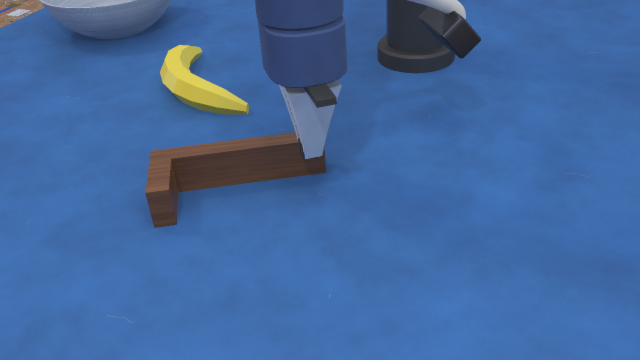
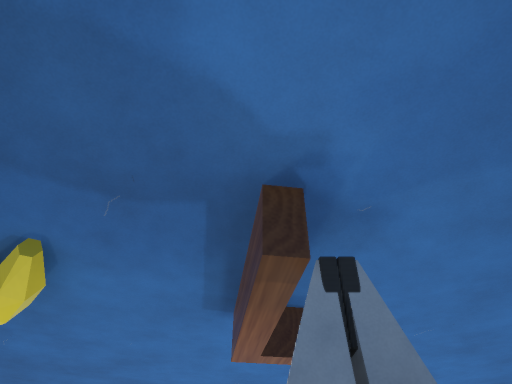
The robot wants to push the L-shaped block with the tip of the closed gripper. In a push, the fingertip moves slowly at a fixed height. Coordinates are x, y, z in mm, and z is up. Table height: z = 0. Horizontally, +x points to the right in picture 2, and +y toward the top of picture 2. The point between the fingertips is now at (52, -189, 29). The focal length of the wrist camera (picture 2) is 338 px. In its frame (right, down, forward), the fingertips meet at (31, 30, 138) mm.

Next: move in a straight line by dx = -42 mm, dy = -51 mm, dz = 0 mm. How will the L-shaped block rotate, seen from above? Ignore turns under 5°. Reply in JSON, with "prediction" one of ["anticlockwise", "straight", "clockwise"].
{"prediction": "anticlockwise"}
